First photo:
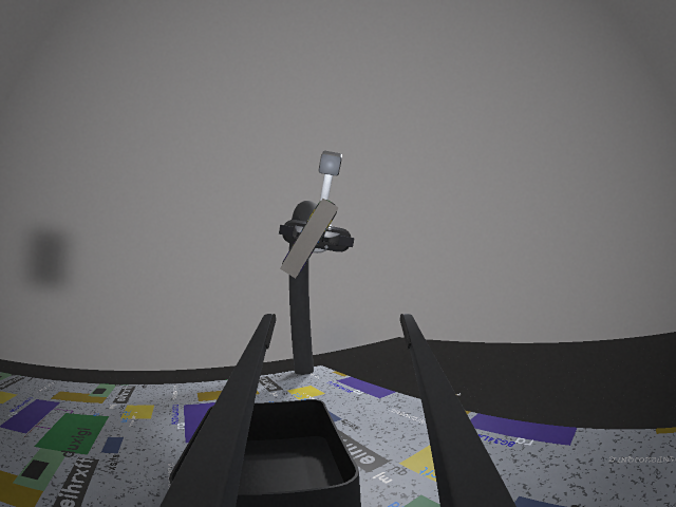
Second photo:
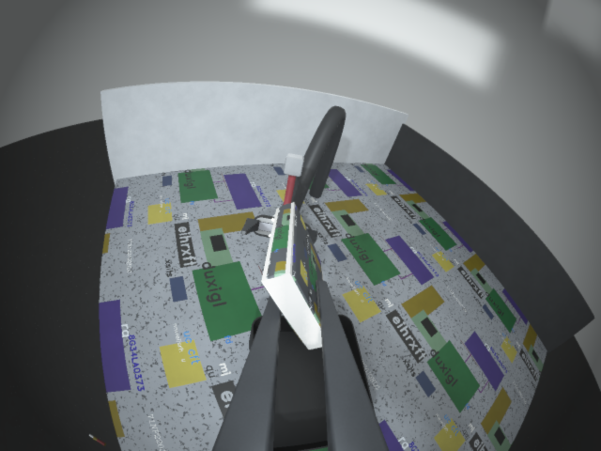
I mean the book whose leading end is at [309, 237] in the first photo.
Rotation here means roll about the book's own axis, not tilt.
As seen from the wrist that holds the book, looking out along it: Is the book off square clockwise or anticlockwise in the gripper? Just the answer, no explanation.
anticlockwise

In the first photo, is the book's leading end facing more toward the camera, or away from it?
toward

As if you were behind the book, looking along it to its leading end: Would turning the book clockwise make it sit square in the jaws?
yes
